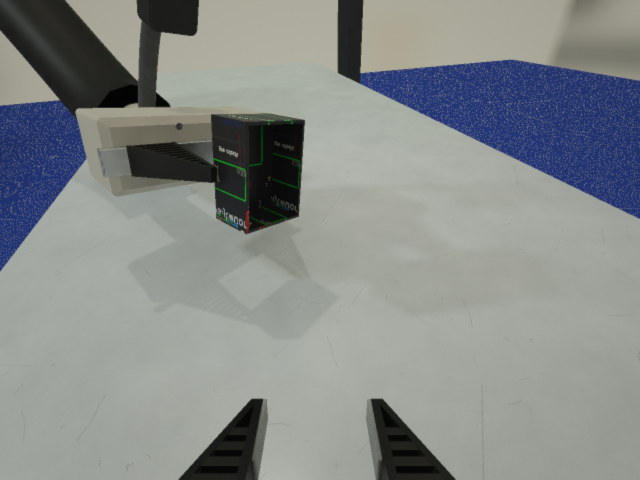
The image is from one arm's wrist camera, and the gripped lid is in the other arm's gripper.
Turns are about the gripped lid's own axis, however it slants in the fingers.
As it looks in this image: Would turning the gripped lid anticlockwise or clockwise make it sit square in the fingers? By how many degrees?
anticlockwise, 1 degree
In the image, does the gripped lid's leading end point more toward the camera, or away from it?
toward
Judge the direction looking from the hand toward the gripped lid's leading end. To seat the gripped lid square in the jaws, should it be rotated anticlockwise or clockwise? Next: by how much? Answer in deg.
clockwise, 1 degree
